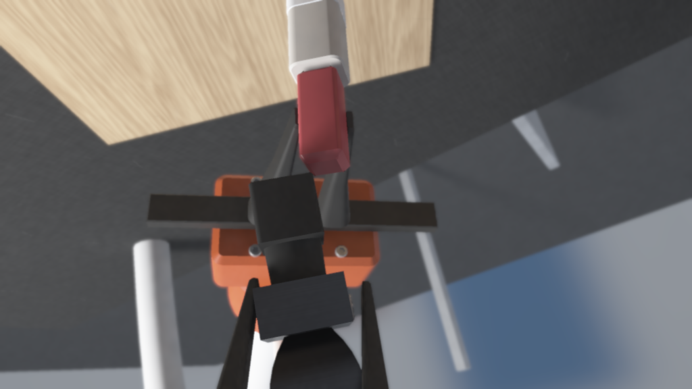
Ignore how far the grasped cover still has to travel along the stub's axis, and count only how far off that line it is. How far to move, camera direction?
1.5 mm toward the camera.
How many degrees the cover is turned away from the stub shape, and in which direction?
15° clockwise
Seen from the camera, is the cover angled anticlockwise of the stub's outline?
No
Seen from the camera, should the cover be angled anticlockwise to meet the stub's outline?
Yes
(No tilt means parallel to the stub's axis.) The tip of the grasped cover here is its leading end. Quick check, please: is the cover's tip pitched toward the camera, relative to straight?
Yes
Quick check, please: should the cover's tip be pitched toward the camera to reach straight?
No
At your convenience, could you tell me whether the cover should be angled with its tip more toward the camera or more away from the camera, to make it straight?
Away
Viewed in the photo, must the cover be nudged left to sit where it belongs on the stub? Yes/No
No
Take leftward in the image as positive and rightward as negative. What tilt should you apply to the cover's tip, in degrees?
-8°
